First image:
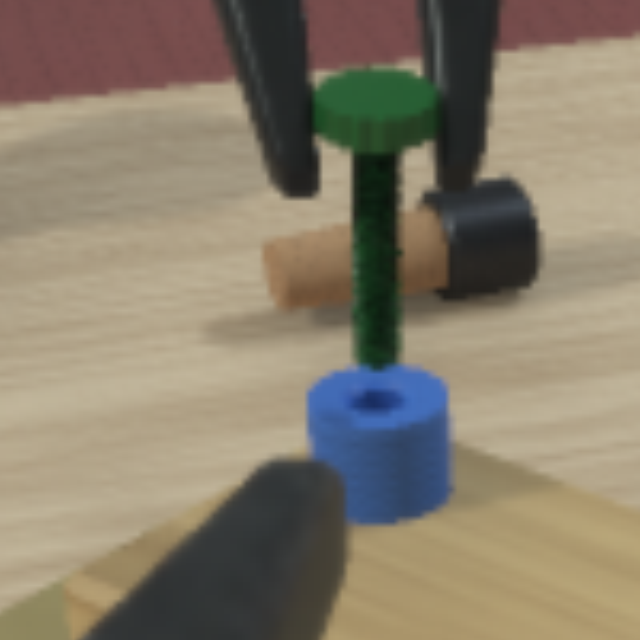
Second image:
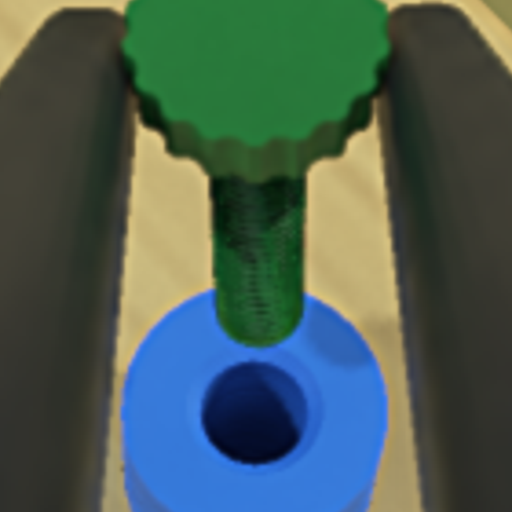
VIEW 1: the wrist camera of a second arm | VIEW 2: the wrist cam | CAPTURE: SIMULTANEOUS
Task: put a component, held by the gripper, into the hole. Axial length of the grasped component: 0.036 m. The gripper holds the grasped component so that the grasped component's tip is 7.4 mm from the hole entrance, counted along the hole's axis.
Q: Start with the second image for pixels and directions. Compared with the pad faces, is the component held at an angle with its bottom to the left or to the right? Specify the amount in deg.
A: 0 deg
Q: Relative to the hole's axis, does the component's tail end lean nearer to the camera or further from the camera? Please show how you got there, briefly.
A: Bottom at [259, 308]
30 mm back along its center line: [256, 79]
If it were straight, that would be at [276, 122]
The difference has a component of 41.8 px further from the camera
At about 16.52 px/mm, that's 41.8 / 16.52 = 2.5 mm
Its tail end leans asin(2.5 / 30) = 5° that way, so its bottom points nearer to the camera
=> Further
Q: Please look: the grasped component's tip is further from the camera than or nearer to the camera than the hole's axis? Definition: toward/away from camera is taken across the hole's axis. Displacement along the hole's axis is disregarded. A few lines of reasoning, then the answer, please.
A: The second image: bottom at [259, 308], hole at [254, 408]
The first image: bottom at [377, 358], hole at [377, 396]
Let g be the gap along the axis, d the offset away from the second image's camera, and s the offset to the right in the second image
s ≈ -0.3 mm
In the second image it looks 6.4 mm out along the axis: 0.31 g + 0.95 d = 6.4
In the first image it looks 4.6 mm out along the axis: 0.89 g - 0.46 d + 0.01 s = 4.6
Solving: g = 7.4 mm, d = 4.3 mm
=> Further
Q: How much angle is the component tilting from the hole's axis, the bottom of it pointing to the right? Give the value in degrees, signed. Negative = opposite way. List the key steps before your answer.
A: Bottom at [259, 308]
30 mm back along its center line: [256, 79]
If it were straight, that would be at [276, 122]
The difference has a component of 24.0 px to the left
At about 18.11 px/mm, that's 24.0 / 18.11 = 1.3 mm
Its tail end leans asin(1.3 / 30) = 2° that way, so its bottom points to the right
=> 2
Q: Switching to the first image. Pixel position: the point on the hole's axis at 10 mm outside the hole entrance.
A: [373, 324]
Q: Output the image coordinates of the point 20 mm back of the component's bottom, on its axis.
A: [376, 213]
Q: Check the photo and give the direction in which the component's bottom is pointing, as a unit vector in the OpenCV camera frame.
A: [-0.07, 0.84, 0.54]
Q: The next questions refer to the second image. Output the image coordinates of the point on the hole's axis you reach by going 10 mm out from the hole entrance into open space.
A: [259, 359]
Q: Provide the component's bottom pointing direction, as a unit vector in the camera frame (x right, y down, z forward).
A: [0.02, 0.52, 0.85]
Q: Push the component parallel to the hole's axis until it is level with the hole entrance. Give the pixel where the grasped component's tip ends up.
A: [255, 346]
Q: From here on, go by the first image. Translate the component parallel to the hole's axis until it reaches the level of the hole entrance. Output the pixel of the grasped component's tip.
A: [380, 411]
